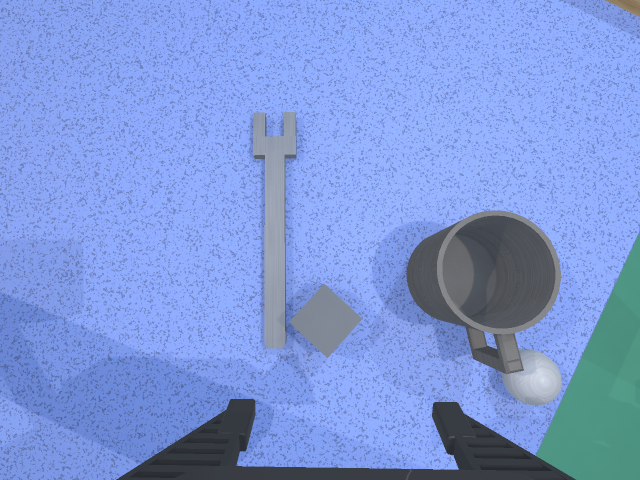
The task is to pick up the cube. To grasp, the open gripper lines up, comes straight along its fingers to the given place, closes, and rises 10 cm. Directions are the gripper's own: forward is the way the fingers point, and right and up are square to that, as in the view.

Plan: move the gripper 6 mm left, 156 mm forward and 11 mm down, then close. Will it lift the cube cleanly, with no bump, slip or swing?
No

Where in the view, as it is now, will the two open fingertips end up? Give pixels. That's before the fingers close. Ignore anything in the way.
(280, 295) and (370, 296)

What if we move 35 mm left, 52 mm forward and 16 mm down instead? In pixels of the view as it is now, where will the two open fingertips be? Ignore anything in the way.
(208, 371) and (340, 373)

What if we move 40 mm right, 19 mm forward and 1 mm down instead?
(349, 383) and (507, 385)

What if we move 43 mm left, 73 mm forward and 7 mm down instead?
(203, 338) and (324, 339)

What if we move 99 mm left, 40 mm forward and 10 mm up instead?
(70, 336) and (213, 338)
